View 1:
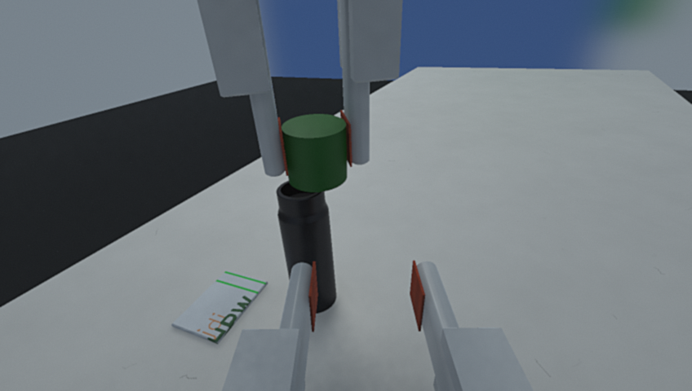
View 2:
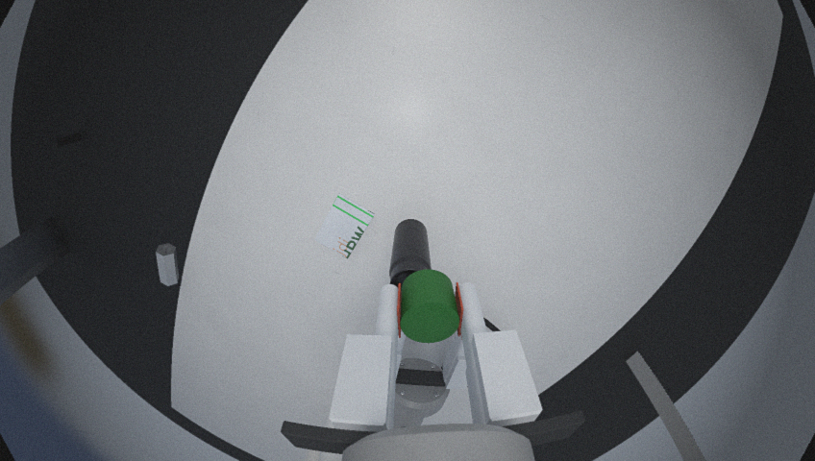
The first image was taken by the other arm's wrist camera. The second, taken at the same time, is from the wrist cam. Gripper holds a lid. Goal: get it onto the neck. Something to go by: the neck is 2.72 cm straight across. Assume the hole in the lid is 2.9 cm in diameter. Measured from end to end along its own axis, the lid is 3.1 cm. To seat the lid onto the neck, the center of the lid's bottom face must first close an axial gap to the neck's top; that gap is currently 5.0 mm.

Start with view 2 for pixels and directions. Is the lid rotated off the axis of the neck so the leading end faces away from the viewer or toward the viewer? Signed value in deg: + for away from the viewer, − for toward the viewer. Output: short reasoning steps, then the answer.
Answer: Leading end at x=427, y=290
30 mm back along its center line: x=430, y=323
If it were straight, that would be at x=429, y=320
The difference has a component of 2.8 px away from the viewer
At about 1.32 px/mm, that's 2.8 / 1.32 = 2.1 mm
Its tail end leans asin(2.1 / 30) = 4° that way, so its leading end points toward the viewer
Answer: -4
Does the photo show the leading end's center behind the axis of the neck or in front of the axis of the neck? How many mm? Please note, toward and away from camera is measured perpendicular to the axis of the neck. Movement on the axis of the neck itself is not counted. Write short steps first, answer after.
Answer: View 2: leading end at x=427, y=290, neck at x=410, y=286
View 1: leading end at x=318, y=176, neck at x=300, y=187
Let g be the gap along the axis, d the offset away from view 2's camera, and s the offset to the right in view 2
s ≈ 10.8 mm
In view 2 it looks 2.0 mm out along the axis: 0.57 g + 0.82 d - 0.04 s = 2.0
In view 1 it looks 4.9 mm out along the axis: 0.89 g - 0.46 d + 0.02 s = 4.9
Solving: g = 5.0 mm, d = -0.5 mm
Answer: 0.5 mm in front
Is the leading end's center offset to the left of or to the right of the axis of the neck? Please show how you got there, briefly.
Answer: Leading end at x=427, y=290, neck at x=410, y=286
Gap along the axis ≈ 5.0 mm
Pushed straight on, it lands at x=426, y=285
Its miss has a component of 16.5 px to the right
Scale that way ≈ 1.53 px/mm
Offset = 16.5 / 1.53 = 10.8 mm
Answer: Right
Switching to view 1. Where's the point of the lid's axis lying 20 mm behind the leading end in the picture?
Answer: x=315, y=144
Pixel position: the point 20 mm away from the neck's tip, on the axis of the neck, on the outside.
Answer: x=295, y=154
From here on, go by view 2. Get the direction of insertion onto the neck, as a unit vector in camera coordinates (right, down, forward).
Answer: [0.02, -0.40, 0.92]
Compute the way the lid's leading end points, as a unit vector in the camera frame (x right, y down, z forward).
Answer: [0.00, -0.46, 0.89]
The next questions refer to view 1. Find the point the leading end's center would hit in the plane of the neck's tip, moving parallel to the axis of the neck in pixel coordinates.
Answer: x=318, y=184
